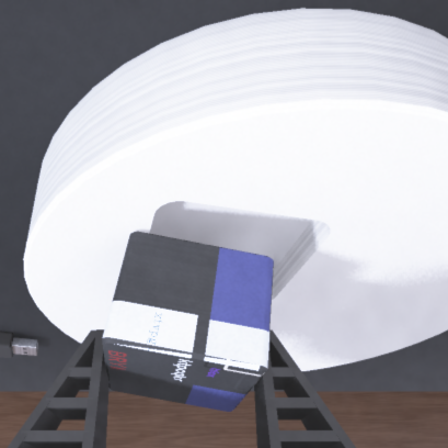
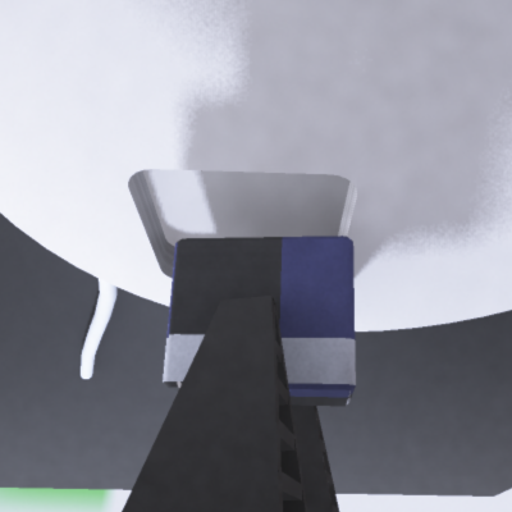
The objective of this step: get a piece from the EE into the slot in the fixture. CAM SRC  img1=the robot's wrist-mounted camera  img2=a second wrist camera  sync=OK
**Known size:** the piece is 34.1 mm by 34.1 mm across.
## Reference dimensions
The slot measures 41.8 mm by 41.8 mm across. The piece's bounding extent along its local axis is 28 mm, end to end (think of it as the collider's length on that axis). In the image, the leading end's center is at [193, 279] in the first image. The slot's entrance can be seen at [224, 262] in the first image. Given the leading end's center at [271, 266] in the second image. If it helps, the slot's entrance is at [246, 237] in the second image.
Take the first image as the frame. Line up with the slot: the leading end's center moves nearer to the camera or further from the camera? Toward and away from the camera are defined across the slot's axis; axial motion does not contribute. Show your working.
The first image: leading end at [193, 279], slot at [224, 262]
The second image: leading end at [271, 266], slot at [246, 237]
Let g be the gap along the axis, d the offset away from the first image's camera, and s the offset to the right in the first image
s ≈ -8.1 mm
In the first image it looks 4.1 mm out along the axis: 0.84 g + 0.54 d + 0.02 s = 4.1
In the second image it looks 6.0 mm across the axis (right is positive): 0.93 d - 0.36 s = 6.0
Solving: g = 2.9 mm, d = 3.3 mm
=> Nearer
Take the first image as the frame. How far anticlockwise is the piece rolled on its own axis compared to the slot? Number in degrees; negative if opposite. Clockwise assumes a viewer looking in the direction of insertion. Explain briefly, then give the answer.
Across its leading end, its midline runs from [133, 268] to [253, 291]
Matched to the slot, that would run from [133, 264] to [251, 294]
So it's rolled about 6° anticlockwise
=> 6
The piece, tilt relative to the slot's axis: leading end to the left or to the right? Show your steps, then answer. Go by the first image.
Leading end at [193, 279]
20 mm back along its center line: [182, 349]
If it were straight, that would be at [195, 351]
The difference has a component of 12.8 px to the left
At about 4.13 px/mm, that's 12.8 / 4.13 = 3.1 mm
Its back end leans asin(3.1 / 20) = 9° that way, so its leading end points to the right
=> Right
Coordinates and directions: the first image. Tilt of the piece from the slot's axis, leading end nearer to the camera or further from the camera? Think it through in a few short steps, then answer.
If it were straight, the piece would be seen about 60° from end-on
It's seen about 58° from end-on
Its back end leans 60 - 58 = 2° nearer to the camera, so its leading end points further from the camera
=> Further
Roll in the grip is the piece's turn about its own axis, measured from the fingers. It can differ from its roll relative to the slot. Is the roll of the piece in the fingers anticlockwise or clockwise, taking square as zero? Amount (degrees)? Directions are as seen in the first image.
Clockwise, 6°
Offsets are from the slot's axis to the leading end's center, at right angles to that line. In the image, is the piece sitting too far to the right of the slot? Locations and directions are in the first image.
No
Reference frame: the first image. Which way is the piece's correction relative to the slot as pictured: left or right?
Right
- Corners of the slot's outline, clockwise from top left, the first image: [158, 197], [340, 223], [268, 305], [133, 292]
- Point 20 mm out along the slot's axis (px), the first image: [228, 333]
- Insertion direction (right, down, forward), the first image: [-0.01, -0.89, 0.46]
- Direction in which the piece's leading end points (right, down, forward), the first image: [0.15, -0.86, 0.48]
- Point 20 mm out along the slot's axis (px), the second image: [240, 325]
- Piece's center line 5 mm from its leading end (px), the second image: [271, 288]
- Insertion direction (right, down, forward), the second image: [0.03, -0.90, 0.43]
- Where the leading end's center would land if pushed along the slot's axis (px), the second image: [272, 255]
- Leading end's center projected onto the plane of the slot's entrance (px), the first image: [193, 270]
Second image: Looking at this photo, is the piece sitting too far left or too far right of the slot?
It's sitting too far right.
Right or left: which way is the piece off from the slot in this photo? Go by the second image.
It's off to the right.
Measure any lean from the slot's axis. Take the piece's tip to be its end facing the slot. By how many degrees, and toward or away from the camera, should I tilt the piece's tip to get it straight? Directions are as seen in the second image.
9 degrees, away from the camera.
